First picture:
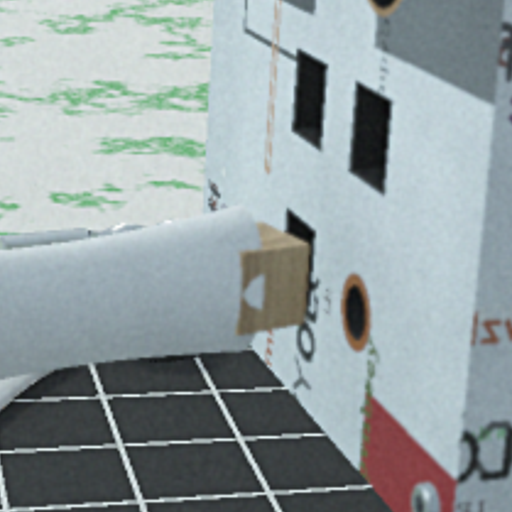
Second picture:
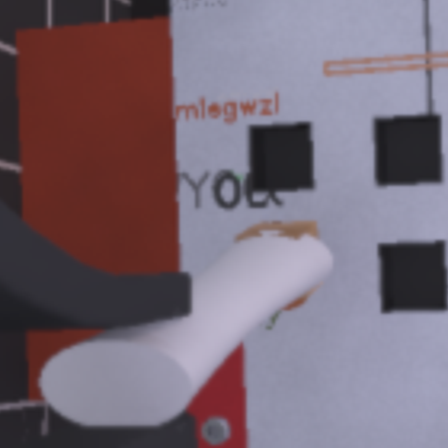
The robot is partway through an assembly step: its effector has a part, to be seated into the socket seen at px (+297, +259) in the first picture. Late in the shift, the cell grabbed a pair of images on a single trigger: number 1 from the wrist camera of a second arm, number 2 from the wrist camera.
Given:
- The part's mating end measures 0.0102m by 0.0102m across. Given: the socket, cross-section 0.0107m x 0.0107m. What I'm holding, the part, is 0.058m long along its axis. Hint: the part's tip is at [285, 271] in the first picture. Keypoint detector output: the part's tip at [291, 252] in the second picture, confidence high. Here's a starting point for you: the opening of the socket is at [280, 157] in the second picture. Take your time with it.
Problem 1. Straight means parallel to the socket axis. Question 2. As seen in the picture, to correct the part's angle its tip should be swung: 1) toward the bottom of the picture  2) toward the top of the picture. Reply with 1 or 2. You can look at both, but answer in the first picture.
1
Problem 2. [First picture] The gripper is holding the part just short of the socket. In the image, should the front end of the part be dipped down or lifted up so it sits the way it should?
down
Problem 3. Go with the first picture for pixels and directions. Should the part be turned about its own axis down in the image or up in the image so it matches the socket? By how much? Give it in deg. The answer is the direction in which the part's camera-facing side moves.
0°
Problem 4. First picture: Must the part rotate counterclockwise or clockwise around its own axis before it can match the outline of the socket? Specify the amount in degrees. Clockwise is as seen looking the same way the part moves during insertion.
0°
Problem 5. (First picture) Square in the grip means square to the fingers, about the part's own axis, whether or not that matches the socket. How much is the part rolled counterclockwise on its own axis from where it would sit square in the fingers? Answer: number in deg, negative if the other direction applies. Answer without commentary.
0
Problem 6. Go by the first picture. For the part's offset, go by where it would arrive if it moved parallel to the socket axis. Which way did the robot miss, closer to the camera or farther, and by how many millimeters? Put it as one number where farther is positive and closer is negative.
-16.3 mm
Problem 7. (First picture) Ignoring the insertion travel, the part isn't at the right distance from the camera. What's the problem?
It's too close to the camera.
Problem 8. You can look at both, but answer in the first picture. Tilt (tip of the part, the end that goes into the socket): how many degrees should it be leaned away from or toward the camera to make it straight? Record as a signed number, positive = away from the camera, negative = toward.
-13°
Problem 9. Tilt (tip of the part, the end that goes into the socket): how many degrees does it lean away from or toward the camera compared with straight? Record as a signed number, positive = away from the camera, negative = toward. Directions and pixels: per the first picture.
13°
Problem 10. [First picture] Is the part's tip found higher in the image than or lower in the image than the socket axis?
Lower
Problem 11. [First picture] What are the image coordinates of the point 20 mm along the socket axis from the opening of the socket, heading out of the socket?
[152, 266]
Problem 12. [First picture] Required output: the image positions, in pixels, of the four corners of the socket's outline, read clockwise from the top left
[287, 209], [314, 233], [309, 310], [282, 284]
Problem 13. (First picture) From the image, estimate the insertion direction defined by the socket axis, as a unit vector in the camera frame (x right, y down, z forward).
[0.93, -0.02, 0.37]
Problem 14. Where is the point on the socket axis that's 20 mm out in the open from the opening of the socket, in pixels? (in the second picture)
[232, 149]
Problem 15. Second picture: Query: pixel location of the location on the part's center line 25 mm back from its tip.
[230, 298]
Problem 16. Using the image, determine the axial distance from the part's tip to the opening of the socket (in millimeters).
7.7 mm
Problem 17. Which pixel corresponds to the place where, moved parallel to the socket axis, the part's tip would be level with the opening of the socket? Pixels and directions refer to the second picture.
[307, 251]
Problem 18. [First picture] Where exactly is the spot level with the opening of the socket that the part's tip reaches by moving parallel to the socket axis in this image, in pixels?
[343, 268]
